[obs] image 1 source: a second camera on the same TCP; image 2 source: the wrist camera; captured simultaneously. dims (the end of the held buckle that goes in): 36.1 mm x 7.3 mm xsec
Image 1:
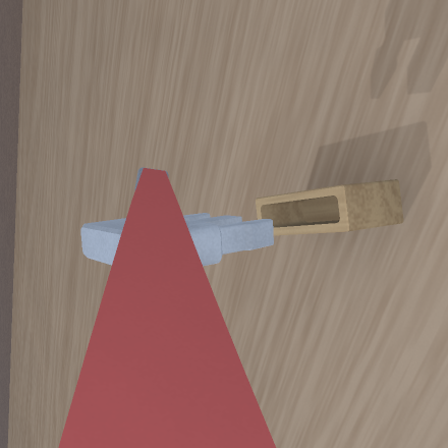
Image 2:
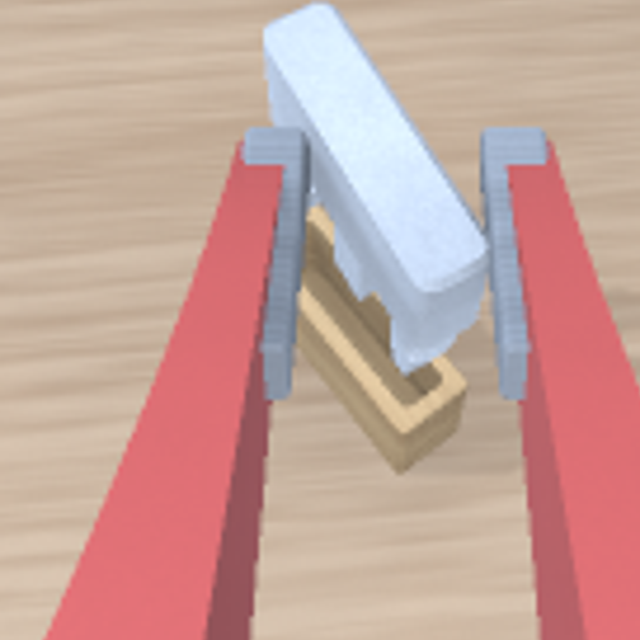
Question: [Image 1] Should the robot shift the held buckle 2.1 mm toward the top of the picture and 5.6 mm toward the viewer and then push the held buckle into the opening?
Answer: Not yet. That move goes the wrong way. Tilt the held buckle's tail end 3° away from the viewer, pivoting on its leading end. Twist it 8° anticlockwise, as seen from its tail end. Shift the held buckle 2.1 mm toward the top of the picture and 5.6 mm away from the viewer. Then guide it straight in.
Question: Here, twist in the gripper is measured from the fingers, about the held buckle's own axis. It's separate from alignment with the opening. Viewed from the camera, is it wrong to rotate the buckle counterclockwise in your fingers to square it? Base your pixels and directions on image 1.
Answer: Yes
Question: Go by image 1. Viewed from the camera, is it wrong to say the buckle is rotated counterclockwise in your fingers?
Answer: No
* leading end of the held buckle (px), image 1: (235, 227)
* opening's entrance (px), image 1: (296, 213)
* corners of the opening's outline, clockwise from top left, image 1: (260, 205), (337, 194), (340, 222), (262, 228)
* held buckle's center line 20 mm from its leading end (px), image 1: (180, 236)
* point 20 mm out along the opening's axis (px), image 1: (247, 219)
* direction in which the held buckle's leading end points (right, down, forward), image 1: [0.87, -0.12, 0.48]
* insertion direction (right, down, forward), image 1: [0.89, -0.11, 0.44]
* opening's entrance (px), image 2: (356, 310)
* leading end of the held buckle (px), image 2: (368, 269)
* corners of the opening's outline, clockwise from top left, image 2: (271, 245), (311, 218), (446, 380), (405, 411)
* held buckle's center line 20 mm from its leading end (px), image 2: (370, 213)
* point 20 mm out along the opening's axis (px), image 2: (355, 260)
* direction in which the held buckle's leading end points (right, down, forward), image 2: [-0.03, 0.46, 0.89]
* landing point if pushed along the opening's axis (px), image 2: (367, 342)
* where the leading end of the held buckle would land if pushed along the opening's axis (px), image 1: (309, 217)
